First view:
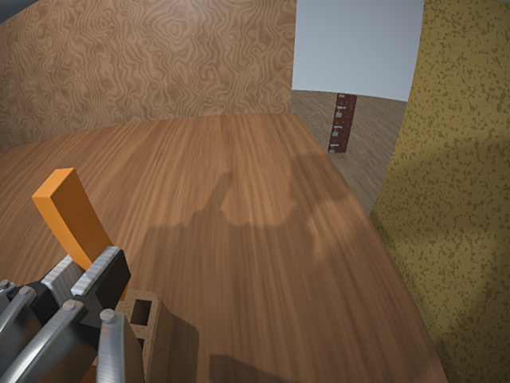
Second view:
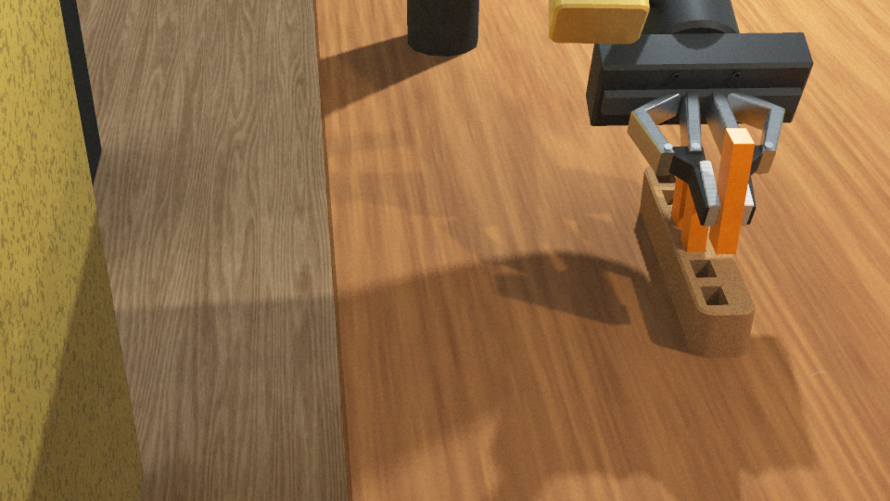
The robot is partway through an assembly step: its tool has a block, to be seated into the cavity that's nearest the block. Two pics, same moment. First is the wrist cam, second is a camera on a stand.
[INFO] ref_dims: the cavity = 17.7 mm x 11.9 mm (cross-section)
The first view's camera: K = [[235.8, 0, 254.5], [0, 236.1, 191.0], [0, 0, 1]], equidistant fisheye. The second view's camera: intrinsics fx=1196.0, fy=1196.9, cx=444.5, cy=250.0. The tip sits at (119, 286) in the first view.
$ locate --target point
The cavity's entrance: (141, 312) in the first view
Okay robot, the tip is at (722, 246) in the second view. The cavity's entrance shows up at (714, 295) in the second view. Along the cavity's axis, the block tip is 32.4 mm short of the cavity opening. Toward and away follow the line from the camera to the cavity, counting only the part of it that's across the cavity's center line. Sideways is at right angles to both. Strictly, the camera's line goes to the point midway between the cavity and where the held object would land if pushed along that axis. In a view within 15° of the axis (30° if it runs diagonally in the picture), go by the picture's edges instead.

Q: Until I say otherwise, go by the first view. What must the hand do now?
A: It's lined up and straight, so guide it straight in.
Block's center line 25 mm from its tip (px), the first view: (97, 257)
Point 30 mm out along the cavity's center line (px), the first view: (121, 288)
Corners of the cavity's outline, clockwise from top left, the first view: (135, 298), (152, 300), (147, 326), (129, 323)
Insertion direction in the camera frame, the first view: [-0.01, 0.79, 0.62]
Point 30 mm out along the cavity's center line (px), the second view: (721, 249)
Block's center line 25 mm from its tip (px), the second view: (728, 205)
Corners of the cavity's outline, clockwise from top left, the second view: (699, 286), (720, 286), (728, 304), (707, 305)
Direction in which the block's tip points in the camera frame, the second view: [-0.01, 0.83, 0.55]
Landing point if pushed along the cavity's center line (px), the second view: (714, 295)
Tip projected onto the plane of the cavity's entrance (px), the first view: (141, 312)
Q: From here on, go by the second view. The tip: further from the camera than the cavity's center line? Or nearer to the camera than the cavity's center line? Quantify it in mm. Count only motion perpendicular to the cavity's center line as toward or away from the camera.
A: 0.1 mm further
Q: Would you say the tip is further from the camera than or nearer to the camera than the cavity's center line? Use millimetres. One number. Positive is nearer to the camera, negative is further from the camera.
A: -0.1
